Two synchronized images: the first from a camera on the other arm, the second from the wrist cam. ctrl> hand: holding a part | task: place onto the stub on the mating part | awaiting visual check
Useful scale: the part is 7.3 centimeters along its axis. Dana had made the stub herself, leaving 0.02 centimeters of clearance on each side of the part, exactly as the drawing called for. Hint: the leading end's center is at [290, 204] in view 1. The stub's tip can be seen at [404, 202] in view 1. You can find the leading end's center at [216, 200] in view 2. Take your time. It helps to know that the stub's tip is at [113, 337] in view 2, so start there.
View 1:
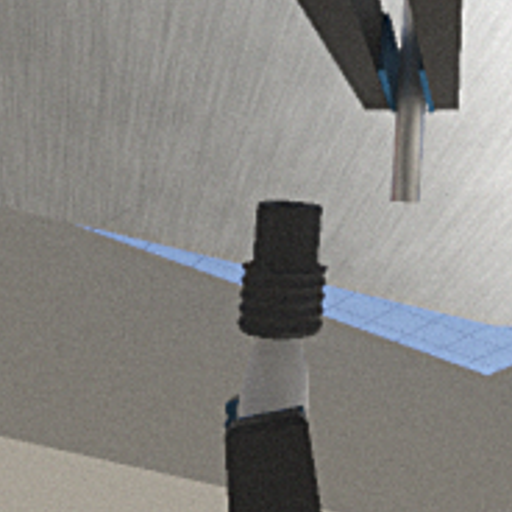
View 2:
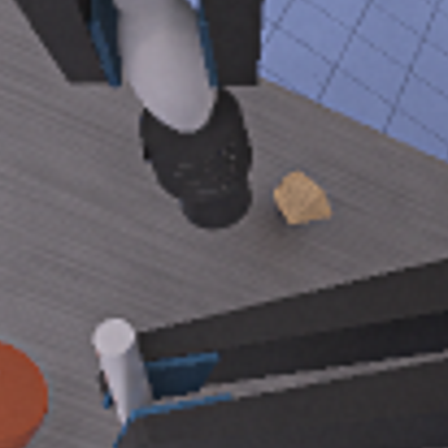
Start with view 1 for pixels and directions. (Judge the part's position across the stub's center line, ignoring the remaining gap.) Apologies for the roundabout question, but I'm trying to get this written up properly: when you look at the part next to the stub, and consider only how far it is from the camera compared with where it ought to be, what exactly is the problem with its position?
It's too close to the camera
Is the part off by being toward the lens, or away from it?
Toward the lens, 17.8 mm.
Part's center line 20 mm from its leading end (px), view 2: [193, 130]
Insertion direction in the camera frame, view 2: [-0.02, 0.55, 0.84]
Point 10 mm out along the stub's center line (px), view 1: [401, 248]
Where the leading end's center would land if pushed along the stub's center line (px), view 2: [217, 205]
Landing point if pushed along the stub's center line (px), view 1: [291, 195]
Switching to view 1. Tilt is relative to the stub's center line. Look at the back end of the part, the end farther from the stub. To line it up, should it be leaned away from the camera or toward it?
Toward it
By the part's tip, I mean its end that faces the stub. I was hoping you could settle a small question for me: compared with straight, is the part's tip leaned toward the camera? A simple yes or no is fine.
Yes
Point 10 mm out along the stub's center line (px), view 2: [104, 307]
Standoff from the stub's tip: 1.6 mm
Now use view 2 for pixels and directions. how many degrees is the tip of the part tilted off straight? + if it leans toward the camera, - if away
+2°
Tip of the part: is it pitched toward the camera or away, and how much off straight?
Toward, 2°
